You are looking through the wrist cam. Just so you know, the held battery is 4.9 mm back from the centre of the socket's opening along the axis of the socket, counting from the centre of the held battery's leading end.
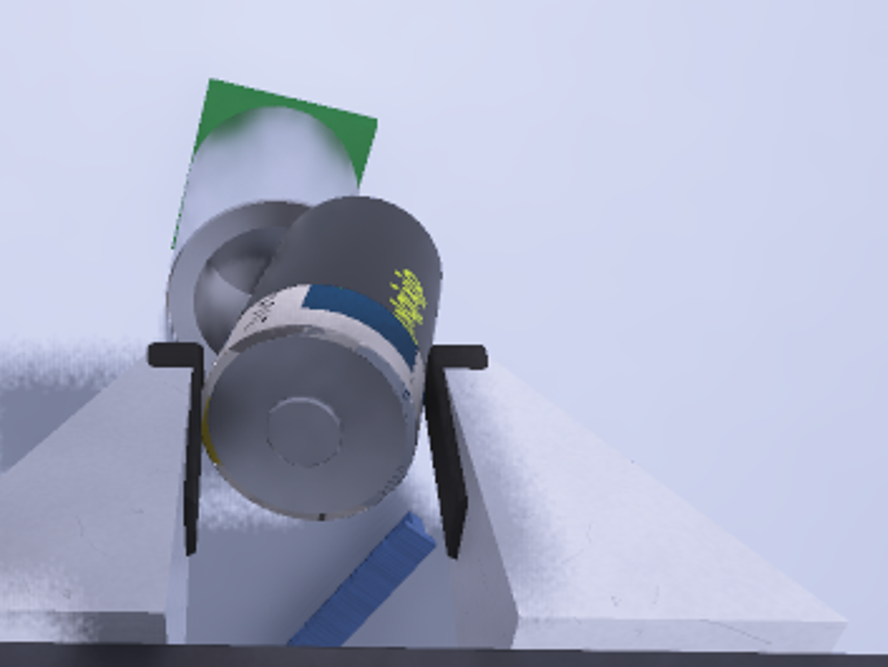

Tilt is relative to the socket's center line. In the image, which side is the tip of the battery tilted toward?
Right
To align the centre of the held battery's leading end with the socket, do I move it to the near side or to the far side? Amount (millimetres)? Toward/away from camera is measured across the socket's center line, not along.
5.2 mm to the far side
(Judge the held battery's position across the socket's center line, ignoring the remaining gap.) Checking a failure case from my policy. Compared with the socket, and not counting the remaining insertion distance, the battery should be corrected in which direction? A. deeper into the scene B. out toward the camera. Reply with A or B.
A
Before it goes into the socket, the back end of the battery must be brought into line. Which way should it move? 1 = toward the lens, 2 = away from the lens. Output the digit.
2
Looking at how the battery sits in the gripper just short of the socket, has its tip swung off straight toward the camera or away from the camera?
Its tip has swung 2° away from the camera.
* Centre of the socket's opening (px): (275, 304)
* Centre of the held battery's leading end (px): (357, 275)
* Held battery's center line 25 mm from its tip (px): (335, 341)
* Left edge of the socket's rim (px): (194, 314)
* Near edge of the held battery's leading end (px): (350, 195)
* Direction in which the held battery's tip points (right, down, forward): [0.23, -0.43, 0.87]
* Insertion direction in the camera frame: [0.03, -0.45, 0.89]
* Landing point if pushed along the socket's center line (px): (355, 264)
